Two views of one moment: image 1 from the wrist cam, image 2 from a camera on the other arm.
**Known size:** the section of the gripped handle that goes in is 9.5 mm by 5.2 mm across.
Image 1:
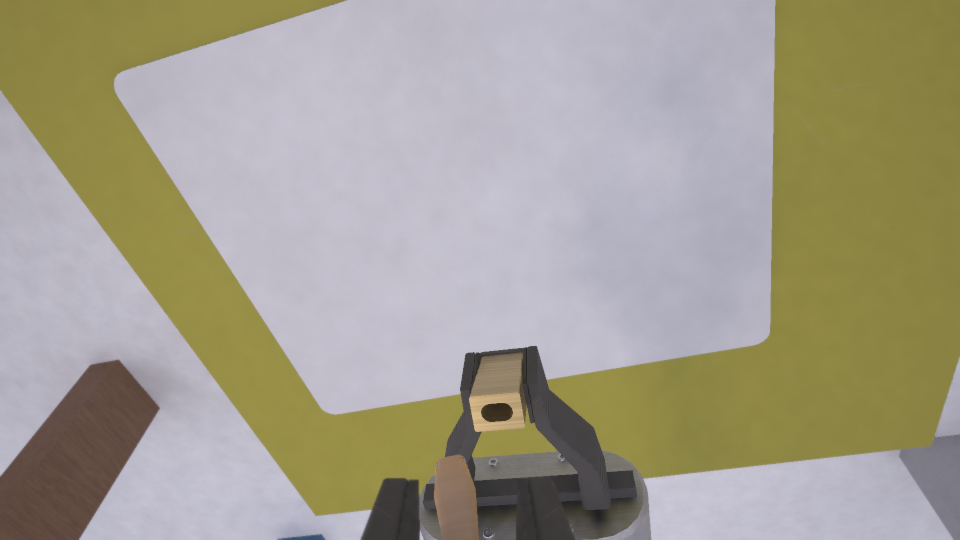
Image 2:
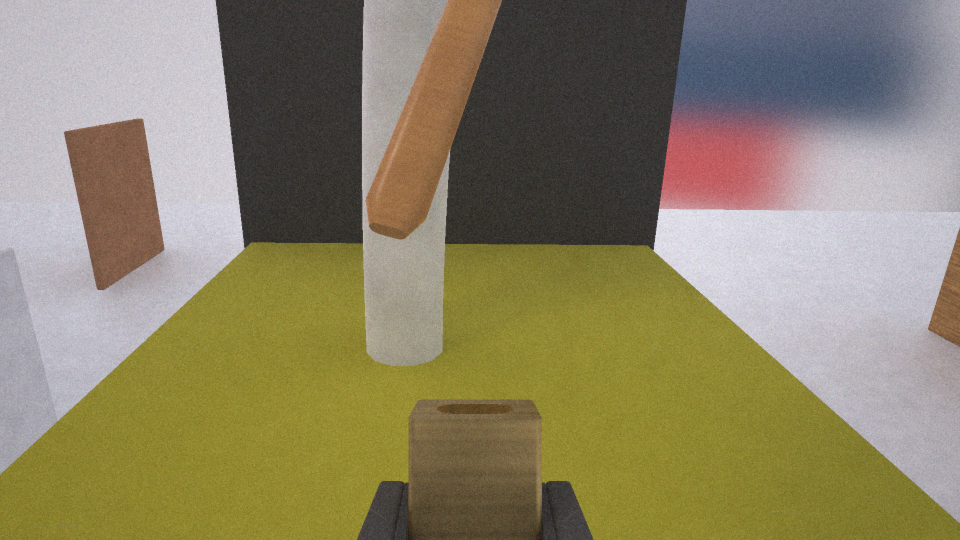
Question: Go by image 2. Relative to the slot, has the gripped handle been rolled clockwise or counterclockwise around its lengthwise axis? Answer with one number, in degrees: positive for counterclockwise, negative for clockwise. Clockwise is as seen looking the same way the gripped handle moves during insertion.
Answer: 3
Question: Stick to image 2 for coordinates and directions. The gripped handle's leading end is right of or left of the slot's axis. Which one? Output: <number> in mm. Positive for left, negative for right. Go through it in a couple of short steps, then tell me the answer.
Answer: Leading end at (387, 231), slot at (475, 408)
Gap along the axis ≈ 26.4 mm
Pushed straight in, it lands at (386, 412)
Its miss has a component of 88.5 px left
Scale that way ≈ 6.79 px/mm
Offset = 88.5 / 6.79 = 13.0 mm
Final answer: 13.0
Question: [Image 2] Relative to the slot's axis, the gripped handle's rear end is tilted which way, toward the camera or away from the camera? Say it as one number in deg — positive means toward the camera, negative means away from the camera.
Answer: -24
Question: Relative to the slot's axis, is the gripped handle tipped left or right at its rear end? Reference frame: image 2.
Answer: right
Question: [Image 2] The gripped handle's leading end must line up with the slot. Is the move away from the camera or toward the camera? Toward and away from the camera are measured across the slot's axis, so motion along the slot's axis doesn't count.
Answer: away
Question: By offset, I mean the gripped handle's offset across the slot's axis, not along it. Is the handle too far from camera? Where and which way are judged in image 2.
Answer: No
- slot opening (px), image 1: (496, 412)
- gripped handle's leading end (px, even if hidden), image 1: (450, 463)
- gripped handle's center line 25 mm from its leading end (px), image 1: (452, 474)
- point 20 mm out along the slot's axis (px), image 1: (491, 442)
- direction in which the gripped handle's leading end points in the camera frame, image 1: [-0.06, 0.21, 0.98]
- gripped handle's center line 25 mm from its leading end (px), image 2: (434, 107)
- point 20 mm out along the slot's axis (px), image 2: (475, 275)
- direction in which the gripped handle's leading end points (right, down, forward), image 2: [-0.25, 0.86, -0.45]
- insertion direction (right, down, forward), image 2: [0.00, 1.00, -0.04]
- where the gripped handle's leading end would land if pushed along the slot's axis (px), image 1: (463, 421)
